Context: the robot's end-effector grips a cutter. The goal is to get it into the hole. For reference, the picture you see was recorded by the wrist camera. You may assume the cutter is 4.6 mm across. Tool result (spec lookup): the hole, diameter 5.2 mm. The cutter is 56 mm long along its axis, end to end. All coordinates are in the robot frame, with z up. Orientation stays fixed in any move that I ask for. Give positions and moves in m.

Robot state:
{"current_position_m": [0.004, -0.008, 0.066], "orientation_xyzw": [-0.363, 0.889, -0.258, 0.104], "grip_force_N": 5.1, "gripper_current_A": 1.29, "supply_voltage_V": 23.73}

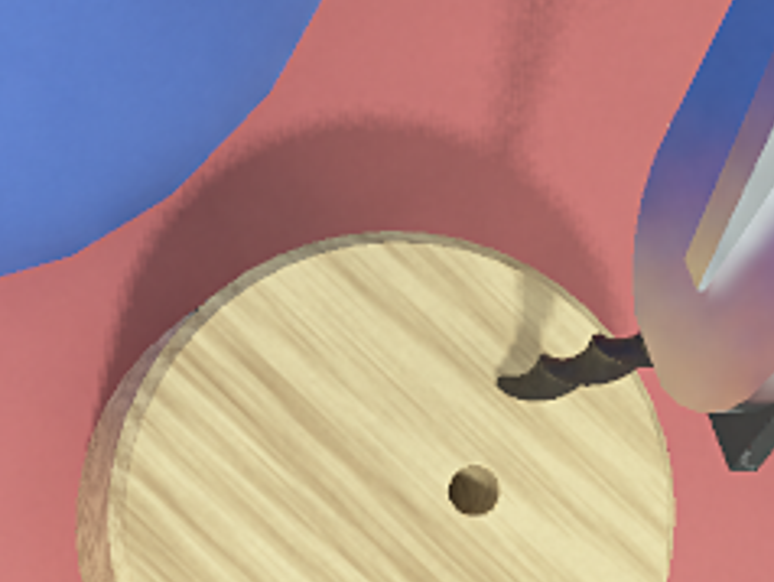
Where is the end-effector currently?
[0.004, -0.008, 0.066]
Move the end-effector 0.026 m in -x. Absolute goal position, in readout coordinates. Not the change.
[-0.022, -0.008, 0.066]
